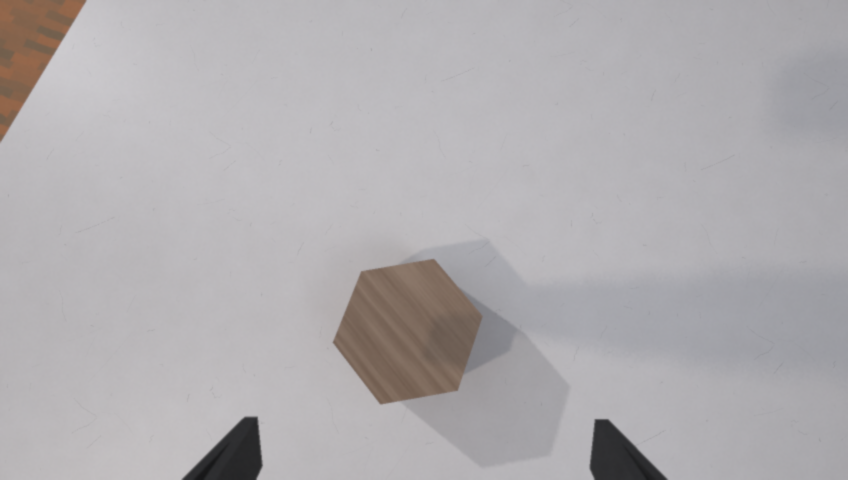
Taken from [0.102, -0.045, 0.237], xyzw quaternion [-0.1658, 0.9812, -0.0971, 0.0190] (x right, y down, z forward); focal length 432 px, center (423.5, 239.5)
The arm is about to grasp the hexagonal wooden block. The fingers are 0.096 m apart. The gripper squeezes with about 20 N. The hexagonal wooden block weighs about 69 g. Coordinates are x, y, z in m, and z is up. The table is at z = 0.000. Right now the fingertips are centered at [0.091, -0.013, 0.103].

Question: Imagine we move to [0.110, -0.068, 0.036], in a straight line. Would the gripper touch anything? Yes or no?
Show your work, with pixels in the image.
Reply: Path of the gripper's tip: [425, 442] to [426, 271]
Height above the table: 0.103 m to 0.036 m
Nothing is in the way.
Answer: No
